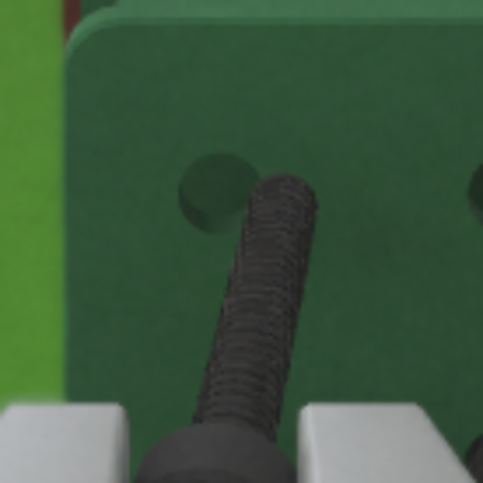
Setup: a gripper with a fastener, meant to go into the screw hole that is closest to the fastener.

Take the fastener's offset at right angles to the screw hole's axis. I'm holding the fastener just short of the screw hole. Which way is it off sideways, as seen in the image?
Right.

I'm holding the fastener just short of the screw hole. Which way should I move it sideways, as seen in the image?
Left.

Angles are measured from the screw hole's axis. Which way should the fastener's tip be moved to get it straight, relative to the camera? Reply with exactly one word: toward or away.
away

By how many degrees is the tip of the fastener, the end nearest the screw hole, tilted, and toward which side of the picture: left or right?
7.9° to the right

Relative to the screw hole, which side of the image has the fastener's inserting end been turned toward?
Right
